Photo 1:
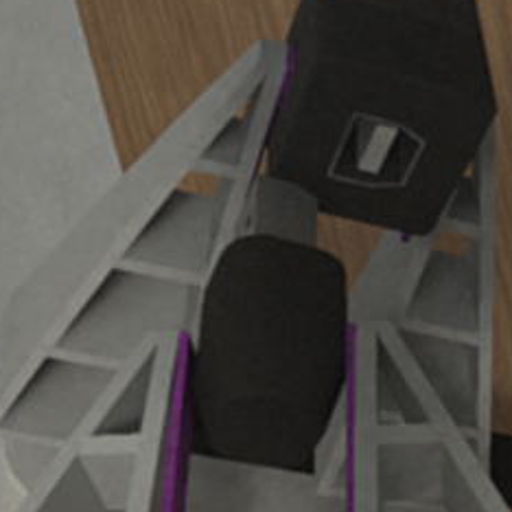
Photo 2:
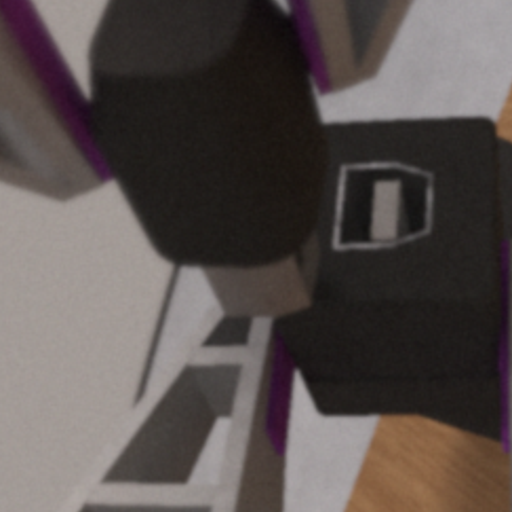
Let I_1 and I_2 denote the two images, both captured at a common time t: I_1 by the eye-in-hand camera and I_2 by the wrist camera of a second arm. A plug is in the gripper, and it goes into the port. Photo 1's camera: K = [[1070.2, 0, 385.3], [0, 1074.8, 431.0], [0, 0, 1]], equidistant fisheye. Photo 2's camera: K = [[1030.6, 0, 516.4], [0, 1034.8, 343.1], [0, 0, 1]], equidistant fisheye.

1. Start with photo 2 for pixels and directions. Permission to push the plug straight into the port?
Not yet. Roll the plug 4 degrees anticlockwise, as seen from its rear end. Move the plug 11.1 mm to the right and 5.5 mm away from the viewer. Then guide it straight in.
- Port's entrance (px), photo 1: [377, 154]
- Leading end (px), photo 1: [277, 206]
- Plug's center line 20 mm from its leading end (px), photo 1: [271, 343]
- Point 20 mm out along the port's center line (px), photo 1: [384, 286]
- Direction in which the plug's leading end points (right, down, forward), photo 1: [-0.04, -0.81, 0.59]
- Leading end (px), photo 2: [275, 277]
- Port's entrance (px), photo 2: [384, 204]
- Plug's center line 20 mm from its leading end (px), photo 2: [213, 125]
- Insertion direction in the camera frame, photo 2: [0.03, 0.48, 0.88]
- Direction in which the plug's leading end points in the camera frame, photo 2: [0.03, 0.48, 0.88]
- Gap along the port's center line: 2.1 mm
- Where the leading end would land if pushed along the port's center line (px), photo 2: [280, 290]
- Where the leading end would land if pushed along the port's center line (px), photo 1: [277, 193]
